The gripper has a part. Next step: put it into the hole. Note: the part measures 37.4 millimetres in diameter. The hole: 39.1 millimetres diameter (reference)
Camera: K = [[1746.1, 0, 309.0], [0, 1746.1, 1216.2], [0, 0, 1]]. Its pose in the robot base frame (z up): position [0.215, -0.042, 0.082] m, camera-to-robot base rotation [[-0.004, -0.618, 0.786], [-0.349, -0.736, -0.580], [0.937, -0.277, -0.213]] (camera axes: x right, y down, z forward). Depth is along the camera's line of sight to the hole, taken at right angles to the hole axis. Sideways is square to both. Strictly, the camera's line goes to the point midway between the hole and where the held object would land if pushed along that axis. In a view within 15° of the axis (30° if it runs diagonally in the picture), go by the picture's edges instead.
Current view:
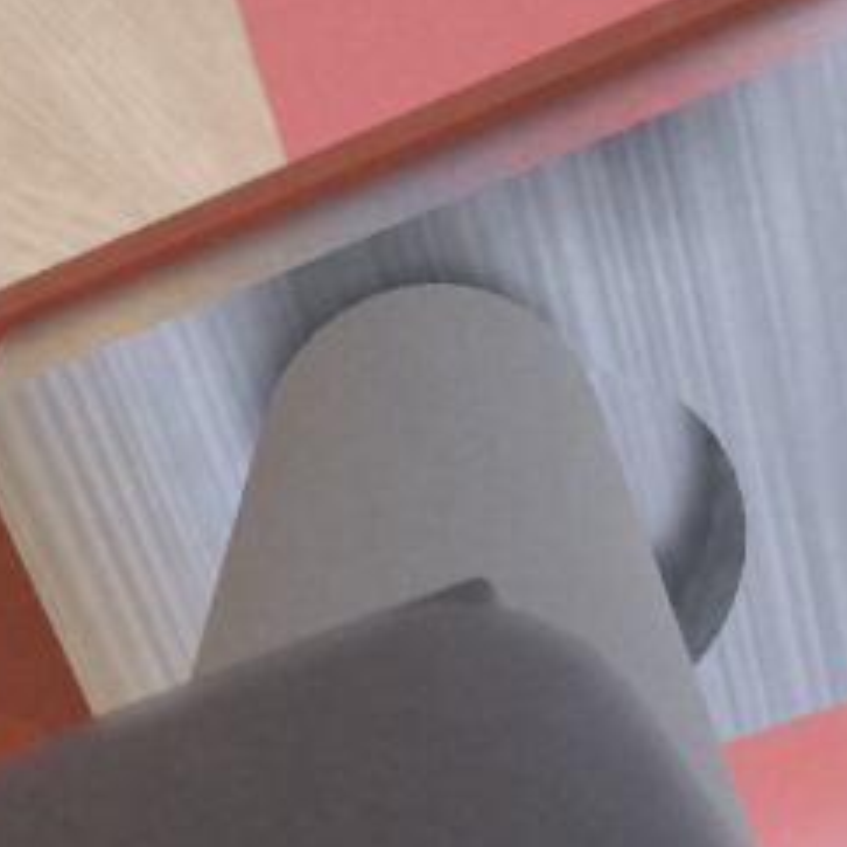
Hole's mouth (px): [567, 561]
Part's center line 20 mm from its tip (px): [432, 536]
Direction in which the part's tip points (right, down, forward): [0.05, -0.61, 0.79]
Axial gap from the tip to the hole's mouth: 2.3 mm
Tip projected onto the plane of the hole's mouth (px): [430, 474]
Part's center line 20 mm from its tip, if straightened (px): [442, 536]
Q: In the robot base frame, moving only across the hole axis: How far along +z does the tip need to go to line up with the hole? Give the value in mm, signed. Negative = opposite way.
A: +11.3
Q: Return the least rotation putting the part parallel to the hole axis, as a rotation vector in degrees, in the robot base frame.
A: [0, 3, 1]
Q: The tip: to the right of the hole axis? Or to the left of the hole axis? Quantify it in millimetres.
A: 11.3 mm left
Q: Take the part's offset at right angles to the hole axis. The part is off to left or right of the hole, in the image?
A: Left
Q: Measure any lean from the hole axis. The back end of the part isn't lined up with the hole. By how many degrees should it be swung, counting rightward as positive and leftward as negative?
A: +2.5°
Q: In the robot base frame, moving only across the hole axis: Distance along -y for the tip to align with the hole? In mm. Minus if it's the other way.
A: +13.9
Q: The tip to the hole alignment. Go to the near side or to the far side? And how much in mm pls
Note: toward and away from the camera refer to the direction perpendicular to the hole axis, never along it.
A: 13.9 mm to the far side
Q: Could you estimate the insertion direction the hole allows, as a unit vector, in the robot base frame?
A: [1.00, -0.02, 0.00]
